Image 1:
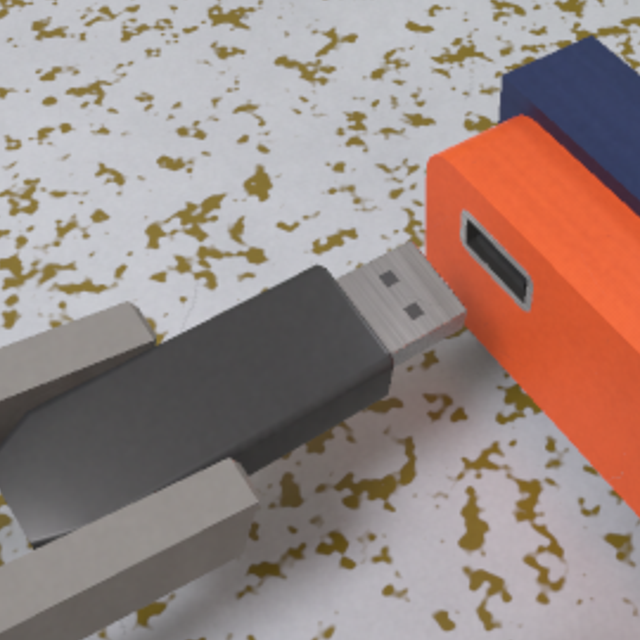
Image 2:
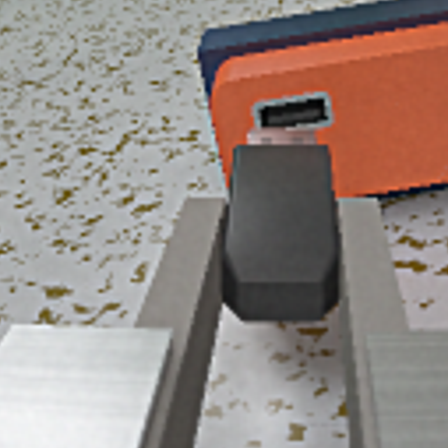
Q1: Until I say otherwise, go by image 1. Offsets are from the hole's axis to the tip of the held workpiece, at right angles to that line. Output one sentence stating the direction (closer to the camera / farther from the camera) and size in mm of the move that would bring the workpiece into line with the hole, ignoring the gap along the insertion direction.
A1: Move it 2.6 mm closer to the camera.
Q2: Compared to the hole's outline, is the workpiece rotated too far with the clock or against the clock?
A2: with
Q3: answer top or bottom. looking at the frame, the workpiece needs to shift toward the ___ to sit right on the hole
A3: bottom
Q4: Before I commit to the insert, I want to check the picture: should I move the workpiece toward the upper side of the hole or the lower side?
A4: Move it toward the lower side in the picture.
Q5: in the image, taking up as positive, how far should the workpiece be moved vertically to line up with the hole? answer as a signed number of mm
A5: -0.8 mm
